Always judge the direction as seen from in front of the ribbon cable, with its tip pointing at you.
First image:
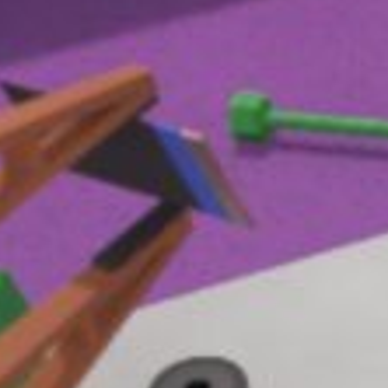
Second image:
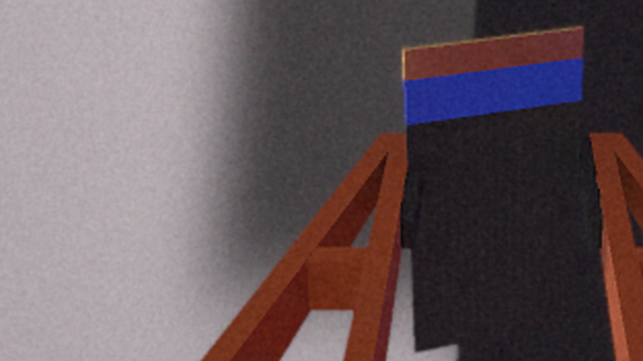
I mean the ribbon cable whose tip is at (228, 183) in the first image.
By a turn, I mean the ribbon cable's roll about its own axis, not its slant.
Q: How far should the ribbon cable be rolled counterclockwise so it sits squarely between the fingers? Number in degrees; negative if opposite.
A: -17
